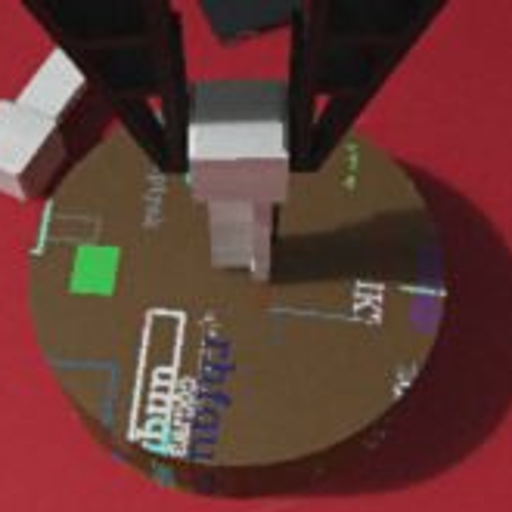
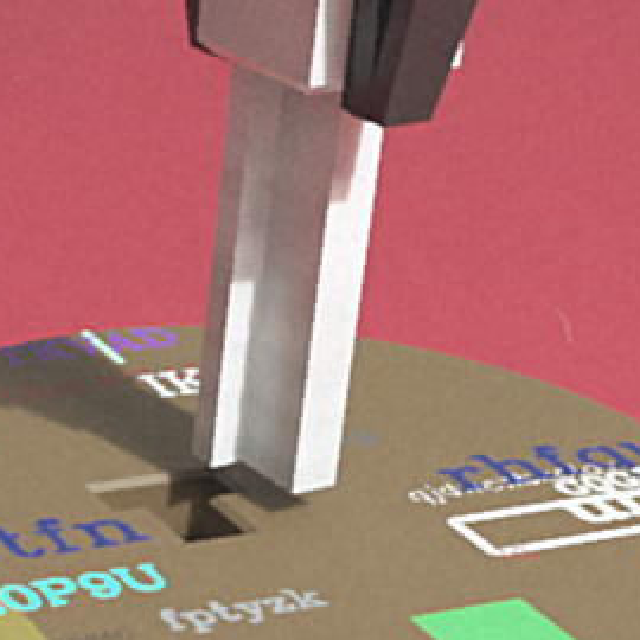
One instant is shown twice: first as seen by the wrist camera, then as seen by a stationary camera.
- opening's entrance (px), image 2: (186, 505)
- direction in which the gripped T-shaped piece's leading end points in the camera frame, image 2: [-0.03, 0.88, 0.48]
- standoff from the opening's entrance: 3 mm
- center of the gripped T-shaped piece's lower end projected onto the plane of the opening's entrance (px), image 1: (240, 262)
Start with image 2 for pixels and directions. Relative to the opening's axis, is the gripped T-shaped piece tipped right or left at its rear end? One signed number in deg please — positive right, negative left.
0.0
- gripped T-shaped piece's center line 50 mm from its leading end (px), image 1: (238, 118)
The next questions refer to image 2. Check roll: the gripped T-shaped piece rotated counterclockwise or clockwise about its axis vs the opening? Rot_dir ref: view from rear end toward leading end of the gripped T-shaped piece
counterclockwise
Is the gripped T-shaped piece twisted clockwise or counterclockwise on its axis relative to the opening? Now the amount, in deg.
counterclockwise, 7.4°
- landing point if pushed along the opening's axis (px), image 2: (272, 494)
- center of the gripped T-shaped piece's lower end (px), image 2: (275, 468)
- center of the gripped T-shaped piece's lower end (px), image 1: (240, 257)
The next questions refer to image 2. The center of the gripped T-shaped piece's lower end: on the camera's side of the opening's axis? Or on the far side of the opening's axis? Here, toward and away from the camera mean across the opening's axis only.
far side
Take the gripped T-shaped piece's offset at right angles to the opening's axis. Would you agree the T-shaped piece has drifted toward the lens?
No
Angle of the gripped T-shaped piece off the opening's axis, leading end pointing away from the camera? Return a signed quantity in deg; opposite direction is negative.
0.0
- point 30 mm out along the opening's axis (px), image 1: (247, 148)
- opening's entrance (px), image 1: (247, 226)
